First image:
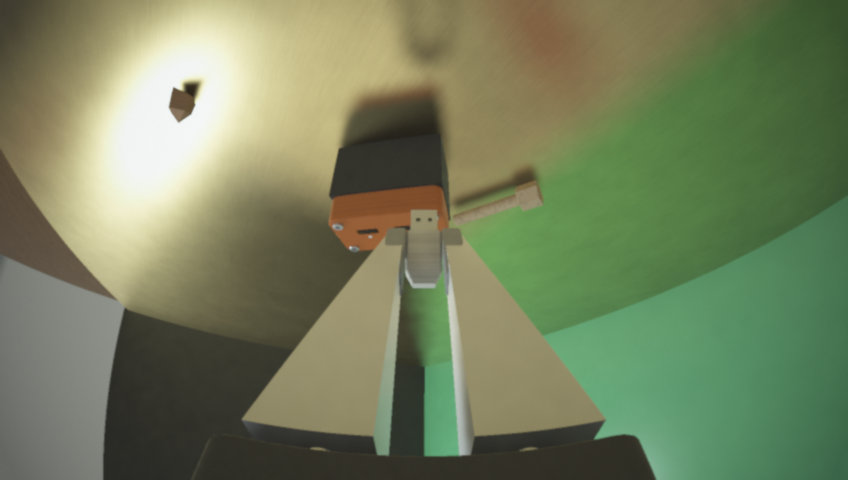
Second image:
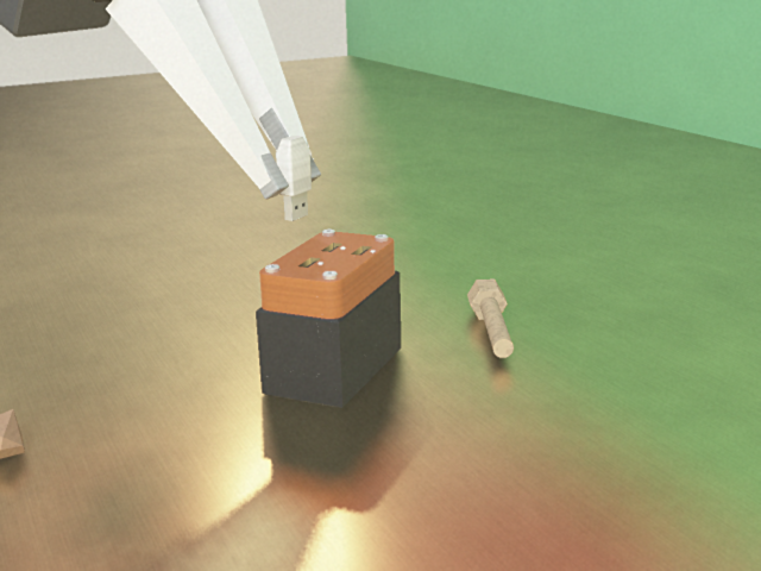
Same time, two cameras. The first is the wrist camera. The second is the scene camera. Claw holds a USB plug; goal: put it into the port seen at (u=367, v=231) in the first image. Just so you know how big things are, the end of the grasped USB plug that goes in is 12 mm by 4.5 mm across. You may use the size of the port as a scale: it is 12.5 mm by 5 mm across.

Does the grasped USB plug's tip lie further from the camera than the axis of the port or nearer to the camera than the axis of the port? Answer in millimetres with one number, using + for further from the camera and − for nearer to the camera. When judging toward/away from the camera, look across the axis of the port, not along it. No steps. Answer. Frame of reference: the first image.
-33.9

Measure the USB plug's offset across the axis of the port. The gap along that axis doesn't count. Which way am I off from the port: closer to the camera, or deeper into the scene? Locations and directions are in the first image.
Closer to the camera.

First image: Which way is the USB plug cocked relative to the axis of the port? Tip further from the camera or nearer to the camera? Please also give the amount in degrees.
0 degrees

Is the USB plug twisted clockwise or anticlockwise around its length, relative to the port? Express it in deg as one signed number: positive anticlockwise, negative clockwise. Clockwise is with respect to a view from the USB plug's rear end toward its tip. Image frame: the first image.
-10

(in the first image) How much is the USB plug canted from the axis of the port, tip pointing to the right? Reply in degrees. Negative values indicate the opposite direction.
0

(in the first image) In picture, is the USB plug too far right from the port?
Yes

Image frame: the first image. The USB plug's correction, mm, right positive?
-28.2 mm
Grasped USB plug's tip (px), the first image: (424, 212)
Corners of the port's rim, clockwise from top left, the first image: (355, 230), (376, 228), (379, 232), (358, 234)
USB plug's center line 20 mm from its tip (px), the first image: (423, 250)
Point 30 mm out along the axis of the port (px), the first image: (363, 281)
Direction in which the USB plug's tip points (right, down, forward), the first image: [0.00, -0.88, 0.48]
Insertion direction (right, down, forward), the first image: [0.01, -0.88, 0.48]
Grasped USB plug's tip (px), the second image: (296, 217)
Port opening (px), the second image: (309, 262)
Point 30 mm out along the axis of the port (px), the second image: (305, 192)
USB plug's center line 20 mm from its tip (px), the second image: (294, 174)
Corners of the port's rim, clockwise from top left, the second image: (297, 266), (310, 257), (321, 258), (307, 267)
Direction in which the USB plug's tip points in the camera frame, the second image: [0.03, 0.94, 0.34]
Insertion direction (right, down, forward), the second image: [0.03, 0.94, 0.34]
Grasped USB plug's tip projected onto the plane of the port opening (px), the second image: (297, 232)
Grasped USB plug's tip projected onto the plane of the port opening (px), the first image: (424, 199)

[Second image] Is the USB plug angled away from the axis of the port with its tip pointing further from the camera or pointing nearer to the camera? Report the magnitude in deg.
0 degrees

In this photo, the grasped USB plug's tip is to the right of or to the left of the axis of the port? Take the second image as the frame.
Left
